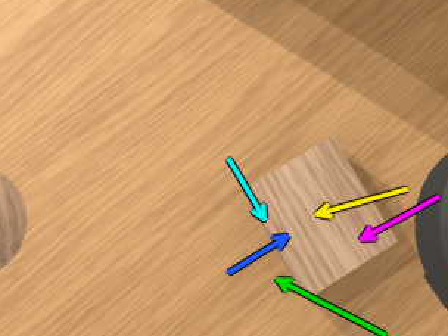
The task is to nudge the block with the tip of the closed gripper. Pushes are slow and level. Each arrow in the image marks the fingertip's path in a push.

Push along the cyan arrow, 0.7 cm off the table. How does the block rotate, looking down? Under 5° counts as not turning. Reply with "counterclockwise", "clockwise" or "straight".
counterclockwise
